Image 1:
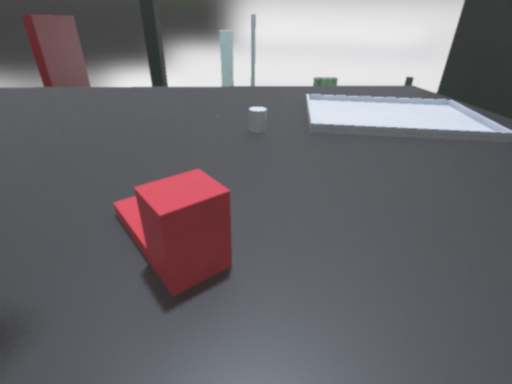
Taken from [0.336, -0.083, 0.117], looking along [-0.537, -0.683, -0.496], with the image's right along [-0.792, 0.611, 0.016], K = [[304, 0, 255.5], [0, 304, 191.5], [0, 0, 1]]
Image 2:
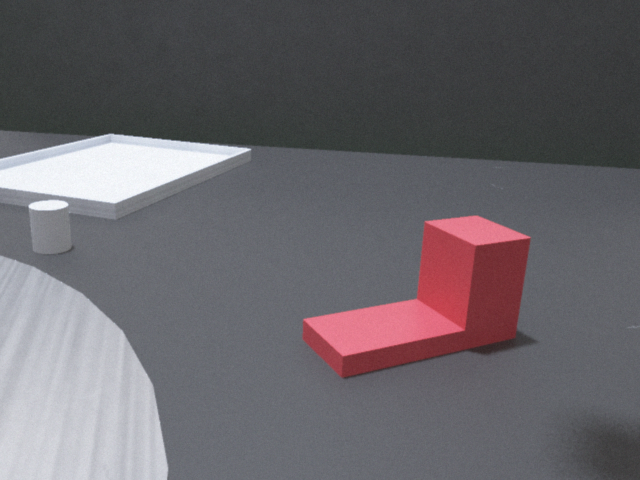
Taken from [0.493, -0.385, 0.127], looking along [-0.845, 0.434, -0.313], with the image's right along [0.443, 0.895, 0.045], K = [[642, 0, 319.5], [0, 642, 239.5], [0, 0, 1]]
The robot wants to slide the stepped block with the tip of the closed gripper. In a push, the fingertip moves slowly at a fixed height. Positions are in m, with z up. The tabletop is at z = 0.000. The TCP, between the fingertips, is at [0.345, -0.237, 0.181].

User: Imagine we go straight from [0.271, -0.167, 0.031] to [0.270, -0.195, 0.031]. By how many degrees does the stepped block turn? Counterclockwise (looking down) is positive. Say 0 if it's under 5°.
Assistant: 15

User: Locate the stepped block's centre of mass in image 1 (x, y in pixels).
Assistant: [176, 226]
